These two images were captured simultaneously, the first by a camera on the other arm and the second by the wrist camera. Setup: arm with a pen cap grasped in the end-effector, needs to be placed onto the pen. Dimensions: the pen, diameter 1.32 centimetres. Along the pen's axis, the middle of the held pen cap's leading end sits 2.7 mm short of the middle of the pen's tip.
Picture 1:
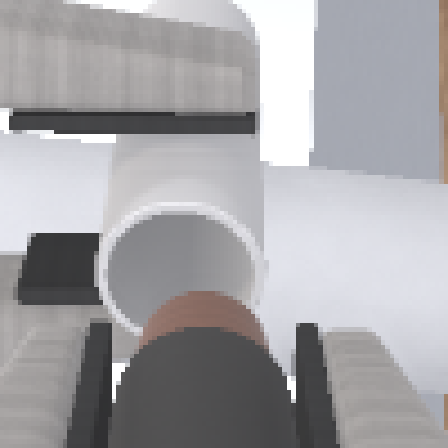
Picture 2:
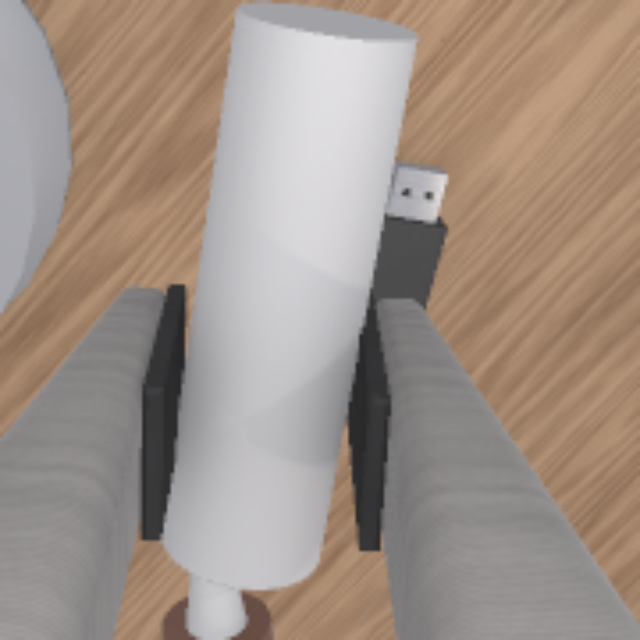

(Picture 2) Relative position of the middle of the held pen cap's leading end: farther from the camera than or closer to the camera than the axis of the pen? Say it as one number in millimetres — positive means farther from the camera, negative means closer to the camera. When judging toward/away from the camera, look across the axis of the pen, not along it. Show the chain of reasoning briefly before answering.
Picture 2: leading end at (240, 544), pen at (211, 555)
Picture 1: leading end at (180, 276), pen at (203, 319)
Let g be the gap along the axis, d the offset away from picture 2's camera, and s the offset to the right in picture 2
s ≈ 3.1 mm
In picture 2 it looks 0.8 mm out along the axis: 0.84 g + 0.54 d - 0.01 s = 0.8
In picture 1 it looks -2.3 mm across the axis (right is positive): 1.0 d + 0.09 s = -2.3
Solving: g = 2.6 mm, d = -2.6 mm
Final answer: -2.6
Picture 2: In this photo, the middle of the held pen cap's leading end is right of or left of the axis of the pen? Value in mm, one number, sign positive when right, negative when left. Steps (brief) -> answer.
Leading end at (240, 544), pen at (211, 555)
Gap along the axis ≈ 2.7 mm
Pushed straight on, it lands at (241, 566)
Its miss has a component of 29.9 px right
Scale that way ≈ 9.54 px/mm
Offset = 29.9 / 9.54 = 3.1 mm
Final answer: 3.1
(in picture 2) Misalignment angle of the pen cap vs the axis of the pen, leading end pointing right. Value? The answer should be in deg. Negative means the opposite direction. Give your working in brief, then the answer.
Leading end at (240, 544)
50 mm back along its center line: (318, 71)
If it were straight, that would be at (204, 67)
The difference has a component of 113.6 px right
At about 10.91 px/mm, that's 113.6 / 10.91 = 10.4 mm
Its rear end leans asin(10.4 / 50) = 12° that way, so its leading end points left
Final answer: -12
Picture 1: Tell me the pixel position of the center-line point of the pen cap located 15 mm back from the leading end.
(184, 202)
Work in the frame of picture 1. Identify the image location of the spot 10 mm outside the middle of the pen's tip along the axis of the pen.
(204, 284)
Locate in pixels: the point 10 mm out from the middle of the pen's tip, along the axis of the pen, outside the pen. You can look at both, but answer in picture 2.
(204, 471)
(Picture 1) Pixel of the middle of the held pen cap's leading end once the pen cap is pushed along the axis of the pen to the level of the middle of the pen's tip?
(179, 286)
